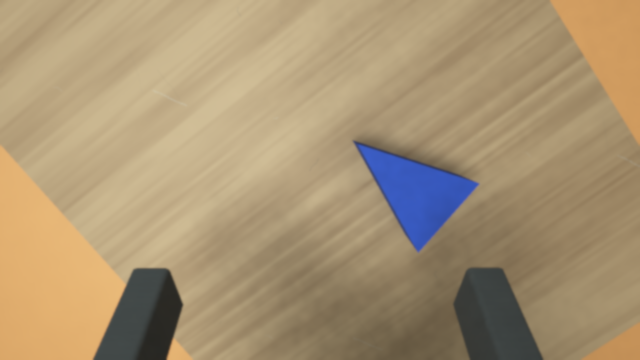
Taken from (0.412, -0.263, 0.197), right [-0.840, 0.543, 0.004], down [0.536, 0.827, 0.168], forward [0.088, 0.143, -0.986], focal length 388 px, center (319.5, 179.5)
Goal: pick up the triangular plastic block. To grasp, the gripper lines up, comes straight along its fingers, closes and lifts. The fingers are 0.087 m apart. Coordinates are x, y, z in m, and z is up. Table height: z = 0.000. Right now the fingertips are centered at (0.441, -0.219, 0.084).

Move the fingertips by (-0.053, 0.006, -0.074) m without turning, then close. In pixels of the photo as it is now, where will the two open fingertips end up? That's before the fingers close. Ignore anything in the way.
(327, 174) and (505, 174)

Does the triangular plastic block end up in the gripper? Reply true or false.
true
